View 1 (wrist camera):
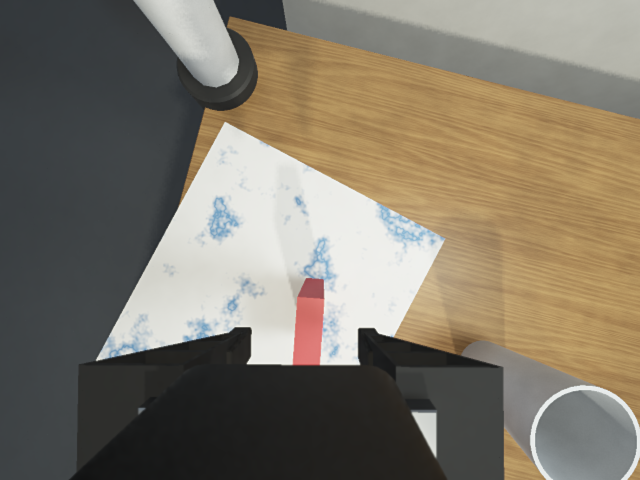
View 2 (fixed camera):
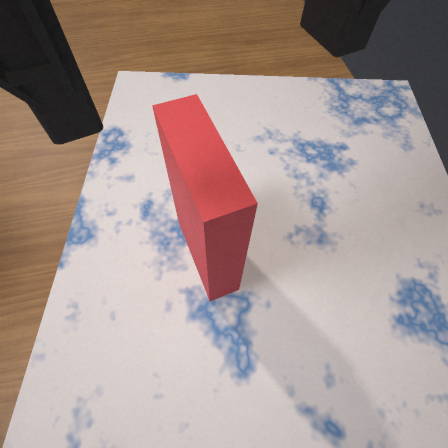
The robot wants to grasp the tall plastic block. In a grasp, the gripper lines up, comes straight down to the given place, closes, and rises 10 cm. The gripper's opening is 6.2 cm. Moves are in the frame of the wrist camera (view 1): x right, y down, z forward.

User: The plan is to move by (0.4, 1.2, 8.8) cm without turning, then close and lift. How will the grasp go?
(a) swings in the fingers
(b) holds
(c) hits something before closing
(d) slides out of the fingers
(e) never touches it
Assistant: b

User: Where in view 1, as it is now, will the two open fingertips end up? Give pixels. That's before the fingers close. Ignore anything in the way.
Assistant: (281, 316) and (346, 316)

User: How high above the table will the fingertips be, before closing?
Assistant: 6.4 cm
